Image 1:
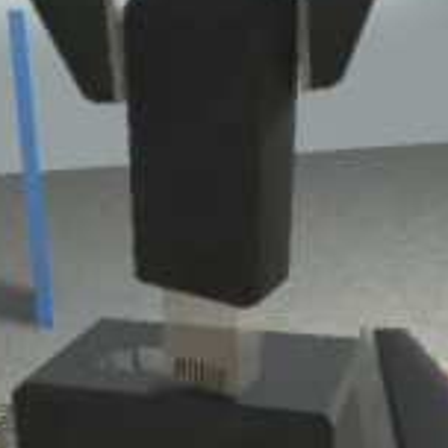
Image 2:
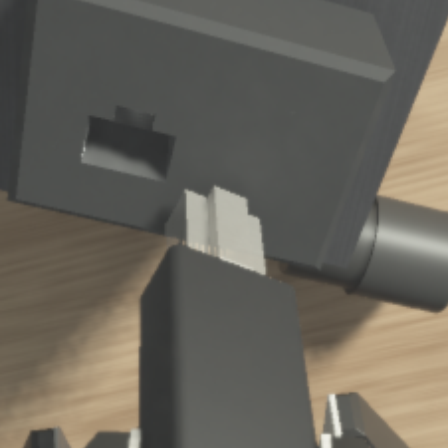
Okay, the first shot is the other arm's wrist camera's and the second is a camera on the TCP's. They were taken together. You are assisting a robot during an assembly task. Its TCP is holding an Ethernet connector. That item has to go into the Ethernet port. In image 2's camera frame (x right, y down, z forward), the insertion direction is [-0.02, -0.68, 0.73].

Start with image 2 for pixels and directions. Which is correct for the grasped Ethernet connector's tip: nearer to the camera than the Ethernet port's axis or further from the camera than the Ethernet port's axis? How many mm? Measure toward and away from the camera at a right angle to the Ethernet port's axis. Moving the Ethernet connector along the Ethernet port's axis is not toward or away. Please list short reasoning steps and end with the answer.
Image 2: leading end at [212, 220], Ethernet port at [128, 149]
Image 1: leading end at [211, 375], Ethernet port at [140, 361]
Let g be the gap along the axis, d the offset away from image 2's camera, and s the offset to the right in image 2
s ≈ 12.3 mm
In image 2 it looks 7.2 mm out along the axis: 0.43 g + 0.9 d - 0.1 s = 7.2
In image 1 it looks -2.6 mm out along the axis: 0.93 g - 0.36 d - 0.09 s = -2.6
Solving: g = 1.7 mm, d = 8.6 mm
Answer: further, 8.6 mm

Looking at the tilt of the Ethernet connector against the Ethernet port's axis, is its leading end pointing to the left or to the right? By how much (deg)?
left, 3°

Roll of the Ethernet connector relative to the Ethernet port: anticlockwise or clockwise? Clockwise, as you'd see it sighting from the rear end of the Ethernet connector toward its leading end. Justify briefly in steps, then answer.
Across its leading end, its midline runs from [175, 206] to [248, 234]
Matched to the Ethernet port, that would run from [172, 213] to [251, 227]
So it's rolled about 13° clockwise
Answer: clockwise

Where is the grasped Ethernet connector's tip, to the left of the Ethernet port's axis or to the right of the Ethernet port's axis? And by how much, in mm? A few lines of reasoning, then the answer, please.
Leading end at [212, 220], Ethernet port at [128, 149]
Gap along the axis ≈ 1.7 mm
Pushed straight in, it lands at [212, 214]
Its miss has a component of 88.1 px to the right
Scale that way ≈ 7.17 px/mm
Offset = 88.1 / 7.17 = 12.3 mm
Answer: right, 12.3 mm

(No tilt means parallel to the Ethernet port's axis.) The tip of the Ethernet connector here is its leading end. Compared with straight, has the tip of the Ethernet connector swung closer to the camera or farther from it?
closer

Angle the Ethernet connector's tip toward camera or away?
away

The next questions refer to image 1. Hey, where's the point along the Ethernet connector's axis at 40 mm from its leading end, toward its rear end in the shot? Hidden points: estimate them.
[211, 92]

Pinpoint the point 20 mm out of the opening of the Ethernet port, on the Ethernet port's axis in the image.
[132, 233]

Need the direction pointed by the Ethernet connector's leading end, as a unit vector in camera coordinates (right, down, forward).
[0.02, 0.88, 0.48]

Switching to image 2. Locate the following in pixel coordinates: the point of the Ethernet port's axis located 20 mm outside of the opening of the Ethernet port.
[117, 224]

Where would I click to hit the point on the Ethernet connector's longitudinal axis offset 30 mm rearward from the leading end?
[222, 377]

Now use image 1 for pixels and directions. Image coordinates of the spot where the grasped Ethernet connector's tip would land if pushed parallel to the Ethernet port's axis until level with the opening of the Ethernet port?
[211, 387]
